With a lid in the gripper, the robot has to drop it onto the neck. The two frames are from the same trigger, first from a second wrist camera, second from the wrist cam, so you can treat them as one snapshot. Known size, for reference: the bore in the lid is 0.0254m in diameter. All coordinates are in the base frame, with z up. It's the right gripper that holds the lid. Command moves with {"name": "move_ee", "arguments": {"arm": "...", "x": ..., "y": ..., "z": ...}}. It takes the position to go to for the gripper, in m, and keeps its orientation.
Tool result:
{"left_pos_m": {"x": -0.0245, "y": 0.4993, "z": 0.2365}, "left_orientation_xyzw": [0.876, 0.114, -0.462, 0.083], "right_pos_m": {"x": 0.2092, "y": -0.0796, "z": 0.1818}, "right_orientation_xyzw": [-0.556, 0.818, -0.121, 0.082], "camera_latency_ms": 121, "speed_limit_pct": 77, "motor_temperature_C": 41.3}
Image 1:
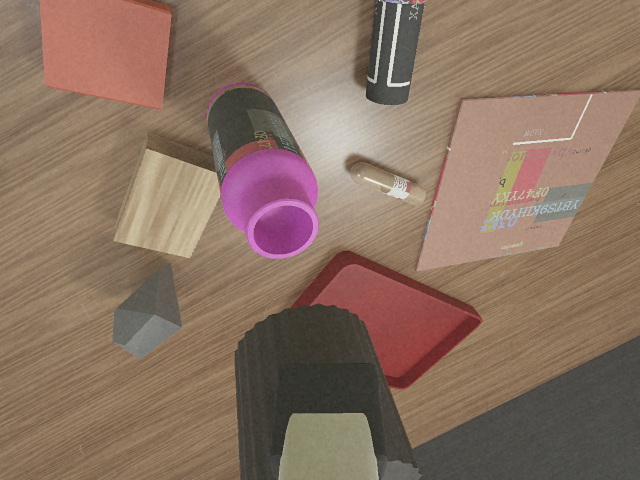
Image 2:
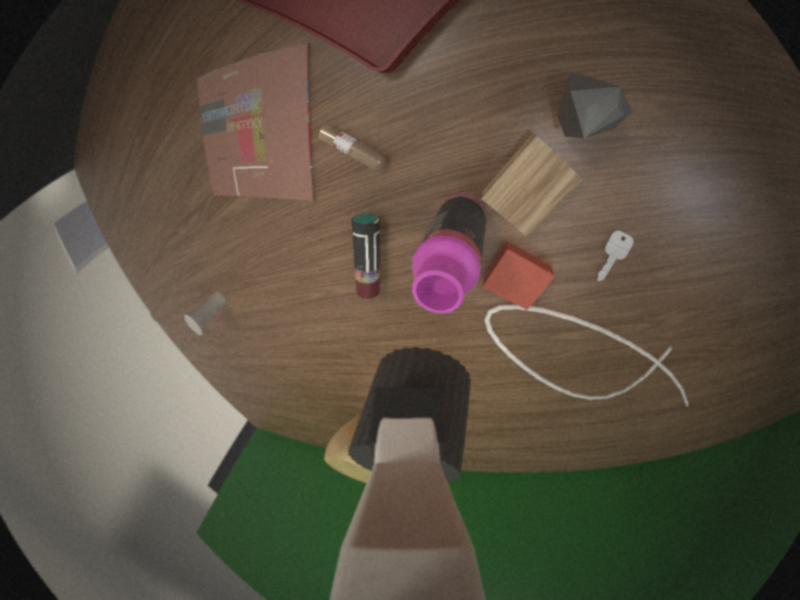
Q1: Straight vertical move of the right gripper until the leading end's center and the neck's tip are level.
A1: {"name": "move_ee", "arguments": {"arm": "right", "x": 0.2092, "y": -0.0796, "z": 0.1371}}

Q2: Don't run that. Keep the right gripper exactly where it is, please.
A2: {"name": "move_ee", "arguments": {"arm": "right", "x": 0.2092, "y": -0.0796, "z": 0.1818}}

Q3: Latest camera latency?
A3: 121 ms
